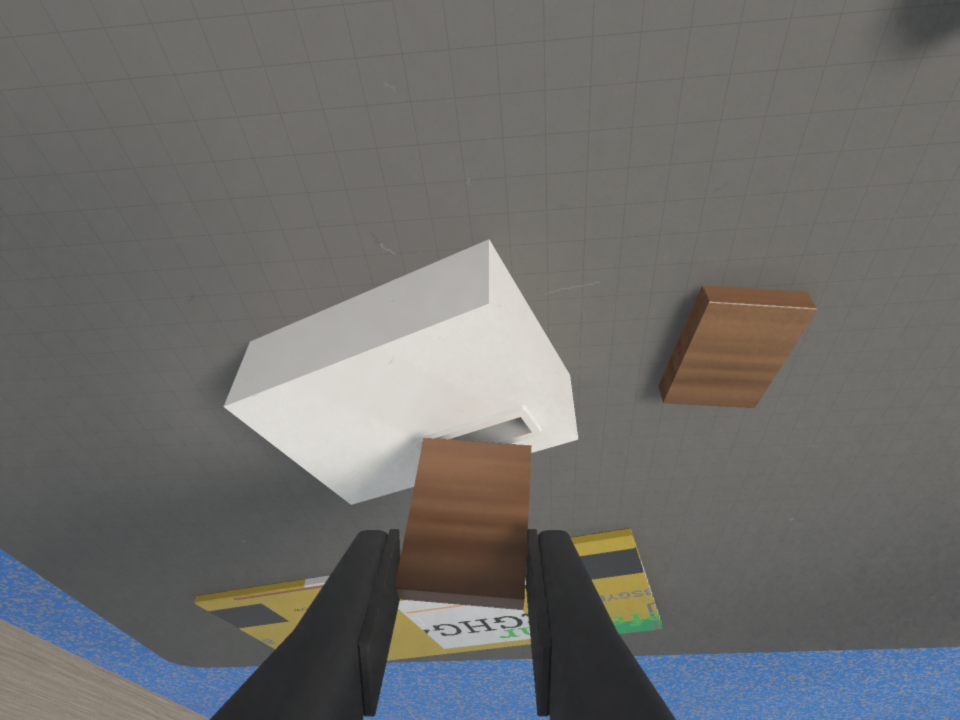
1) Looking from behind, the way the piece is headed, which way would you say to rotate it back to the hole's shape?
Counterclockwise.
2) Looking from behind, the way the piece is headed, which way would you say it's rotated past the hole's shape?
Clockwise.
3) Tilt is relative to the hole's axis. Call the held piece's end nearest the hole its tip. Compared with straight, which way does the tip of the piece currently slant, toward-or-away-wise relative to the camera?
Toward the camera
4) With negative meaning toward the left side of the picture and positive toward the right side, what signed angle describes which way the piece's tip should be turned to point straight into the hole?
-4.8°
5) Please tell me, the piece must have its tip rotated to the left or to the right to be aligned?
To the left.
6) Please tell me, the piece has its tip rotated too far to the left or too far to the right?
Too far to the right.
